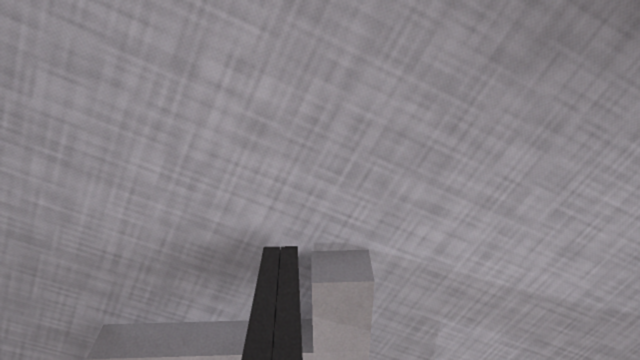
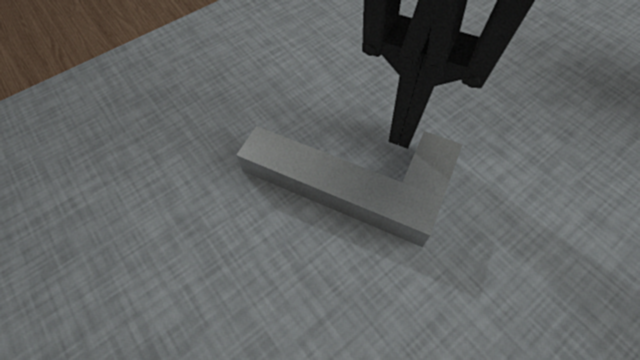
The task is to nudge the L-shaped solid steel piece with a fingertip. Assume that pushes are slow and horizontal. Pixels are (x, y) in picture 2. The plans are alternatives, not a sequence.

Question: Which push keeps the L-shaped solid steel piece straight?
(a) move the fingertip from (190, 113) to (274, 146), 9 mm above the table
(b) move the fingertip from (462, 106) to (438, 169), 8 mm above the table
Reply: (a)
